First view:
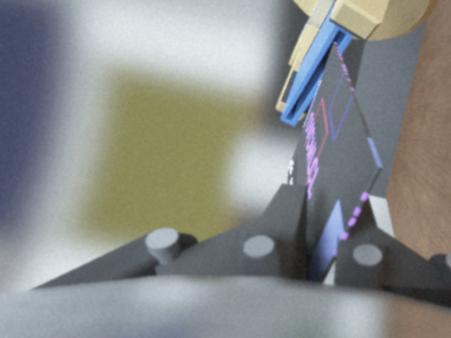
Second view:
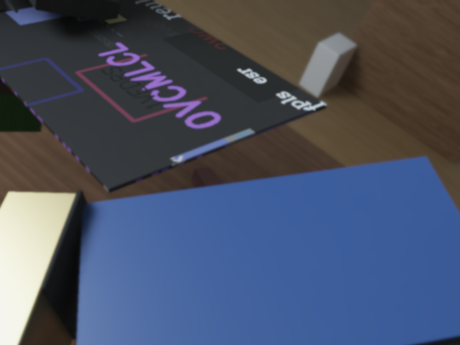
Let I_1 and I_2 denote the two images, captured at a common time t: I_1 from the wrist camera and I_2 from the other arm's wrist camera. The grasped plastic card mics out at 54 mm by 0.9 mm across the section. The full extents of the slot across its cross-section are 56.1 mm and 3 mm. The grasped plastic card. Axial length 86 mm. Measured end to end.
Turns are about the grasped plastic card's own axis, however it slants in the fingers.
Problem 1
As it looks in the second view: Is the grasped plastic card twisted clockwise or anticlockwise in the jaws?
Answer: anticlockwise
